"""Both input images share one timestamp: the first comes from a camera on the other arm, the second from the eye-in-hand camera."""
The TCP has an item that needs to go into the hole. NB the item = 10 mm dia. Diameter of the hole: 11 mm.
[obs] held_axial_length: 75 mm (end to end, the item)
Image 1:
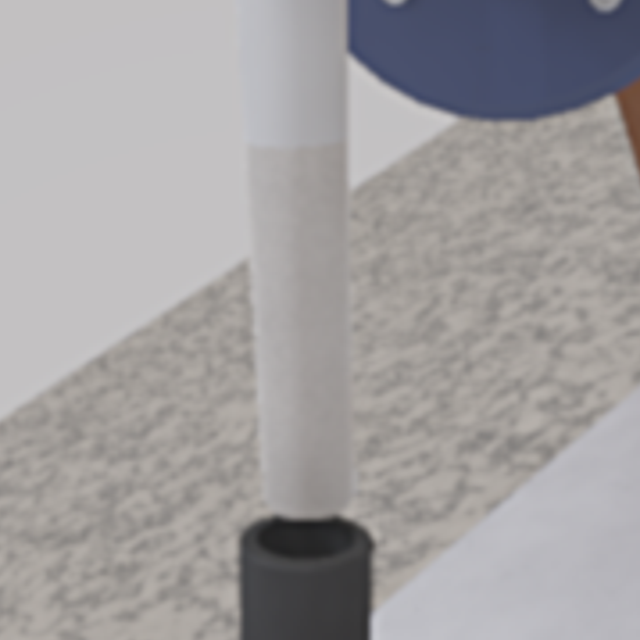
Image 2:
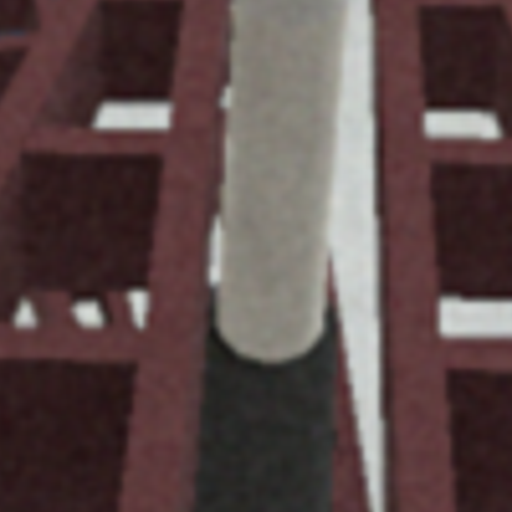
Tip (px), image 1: (309, 502)
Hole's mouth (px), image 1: (305, 538)
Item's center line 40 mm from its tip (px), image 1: (295, 108)
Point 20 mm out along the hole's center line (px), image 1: (305, 355)
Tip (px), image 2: (269, 327)
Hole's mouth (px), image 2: (262, 317)
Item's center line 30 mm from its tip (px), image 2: (287, 64)
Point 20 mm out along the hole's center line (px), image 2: (265, 149)
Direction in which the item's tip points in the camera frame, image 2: [-0.06, 0.89, 0.45]
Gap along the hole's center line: 2 mm
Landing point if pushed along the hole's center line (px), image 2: (268, 346)
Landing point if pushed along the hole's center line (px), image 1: (309, 522)
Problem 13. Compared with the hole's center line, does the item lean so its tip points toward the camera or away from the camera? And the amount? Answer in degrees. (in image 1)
Toward, 1°
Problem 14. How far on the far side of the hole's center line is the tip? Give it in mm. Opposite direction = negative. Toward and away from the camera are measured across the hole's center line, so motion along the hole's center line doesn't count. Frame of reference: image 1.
4
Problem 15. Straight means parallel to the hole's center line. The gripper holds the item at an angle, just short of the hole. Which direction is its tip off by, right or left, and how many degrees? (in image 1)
Right, 2 degrees
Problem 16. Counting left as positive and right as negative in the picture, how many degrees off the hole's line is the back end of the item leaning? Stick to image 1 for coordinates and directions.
2°
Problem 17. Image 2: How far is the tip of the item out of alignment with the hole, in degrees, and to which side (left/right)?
2 degrees, left
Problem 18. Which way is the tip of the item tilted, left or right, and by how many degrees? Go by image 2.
Left, 2 degrees
